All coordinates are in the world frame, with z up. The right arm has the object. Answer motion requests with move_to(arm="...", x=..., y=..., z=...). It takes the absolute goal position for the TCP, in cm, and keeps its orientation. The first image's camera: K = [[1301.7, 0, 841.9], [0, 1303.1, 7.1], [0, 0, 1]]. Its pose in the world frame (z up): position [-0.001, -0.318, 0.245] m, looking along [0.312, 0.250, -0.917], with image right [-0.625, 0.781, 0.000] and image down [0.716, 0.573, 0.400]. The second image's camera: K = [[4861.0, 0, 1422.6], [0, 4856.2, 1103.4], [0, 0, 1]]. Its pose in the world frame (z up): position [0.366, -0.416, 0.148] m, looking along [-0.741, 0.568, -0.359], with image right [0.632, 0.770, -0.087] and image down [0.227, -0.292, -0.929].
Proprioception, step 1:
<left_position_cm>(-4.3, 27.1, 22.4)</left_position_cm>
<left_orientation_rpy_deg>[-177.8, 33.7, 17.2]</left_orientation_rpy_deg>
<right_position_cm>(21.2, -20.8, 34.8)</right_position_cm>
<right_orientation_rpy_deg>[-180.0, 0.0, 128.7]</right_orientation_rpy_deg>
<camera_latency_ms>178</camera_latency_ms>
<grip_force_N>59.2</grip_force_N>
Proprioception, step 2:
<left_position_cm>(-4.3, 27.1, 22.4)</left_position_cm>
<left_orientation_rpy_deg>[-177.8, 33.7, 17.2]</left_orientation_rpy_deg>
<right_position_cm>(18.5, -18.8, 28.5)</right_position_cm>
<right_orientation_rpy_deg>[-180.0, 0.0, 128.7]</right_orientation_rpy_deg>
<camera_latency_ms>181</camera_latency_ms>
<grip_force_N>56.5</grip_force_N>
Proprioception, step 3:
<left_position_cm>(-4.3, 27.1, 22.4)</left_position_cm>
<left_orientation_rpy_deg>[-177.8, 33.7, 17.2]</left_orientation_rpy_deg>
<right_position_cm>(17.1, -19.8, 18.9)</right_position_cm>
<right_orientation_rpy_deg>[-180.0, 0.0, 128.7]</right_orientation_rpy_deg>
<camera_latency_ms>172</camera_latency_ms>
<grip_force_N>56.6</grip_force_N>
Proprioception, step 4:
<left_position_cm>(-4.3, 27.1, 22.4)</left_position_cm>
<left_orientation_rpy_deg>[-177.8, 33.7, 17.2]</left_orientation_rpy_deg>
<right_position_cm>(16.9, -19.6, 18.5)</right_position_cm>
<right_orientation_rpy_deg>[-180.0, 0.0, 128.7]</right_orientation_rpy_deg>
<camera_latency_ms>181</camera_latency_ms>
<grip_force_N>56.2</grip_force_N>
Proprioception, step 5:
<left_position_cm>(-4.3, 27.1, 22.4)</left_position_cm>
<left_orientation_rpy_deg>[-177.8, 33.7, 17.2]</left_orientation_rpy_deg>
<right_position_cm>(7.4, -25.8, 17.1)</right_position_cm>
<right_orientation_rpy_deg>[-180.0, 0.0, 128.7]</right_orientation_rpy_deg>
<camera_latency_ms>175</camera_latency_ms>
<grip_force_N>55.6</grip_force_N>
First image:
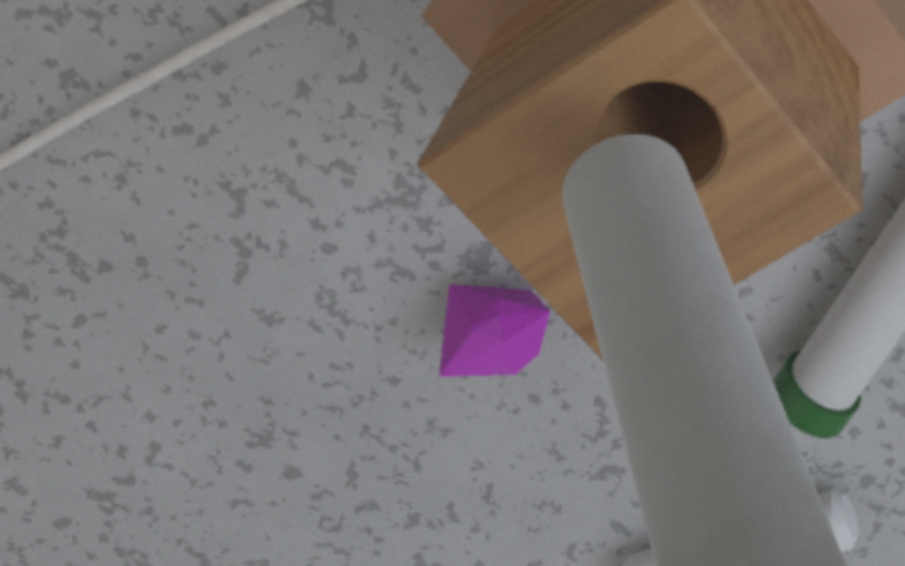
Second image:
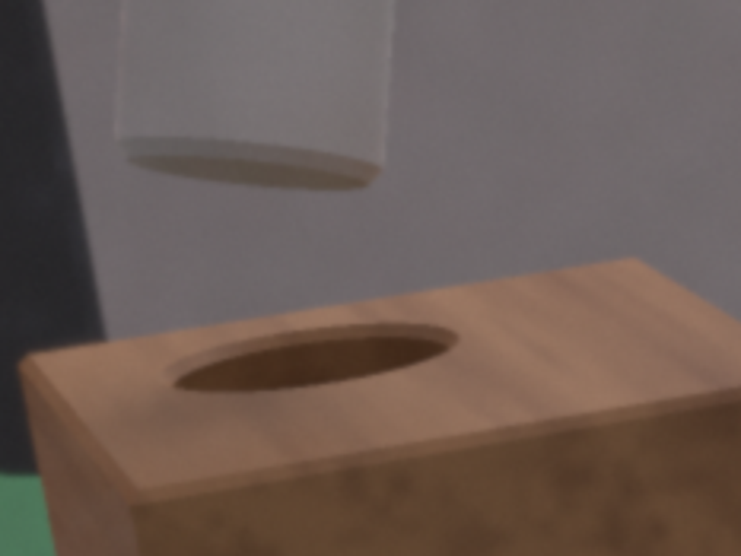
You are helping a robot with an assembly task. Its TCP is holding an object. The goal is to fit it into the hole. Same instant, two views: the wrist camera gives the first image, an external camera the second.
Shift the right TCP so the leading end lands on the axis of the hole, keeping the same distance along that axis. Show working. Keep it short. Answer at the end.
Now at (7.4, -25.8, 17.1)
Move by (-0.1, 0.3, 0.0)
x: 7.4 - 0.1 = 7.3
y: -25.8 + 0.3 = -25.5
z: 17.1 + 0.0 = 17.1
Answer: move_to(arm="right", x=7.3, y=-25.5, z=17.1)

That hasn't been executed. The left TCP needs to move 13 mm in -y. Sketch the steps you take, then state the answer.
Now at (-4.3, 27.1, 22.4)
Move by (0.0, -1.3, 0.0)
x: -4.3 + 0.0 = -4.3
y: 27.1 - 1.3 = 25.8
z: 22.4 + 0.0 = 22.4
Answer: move_to(arm="left", x=-4.3, y=25.8, z=22.4)
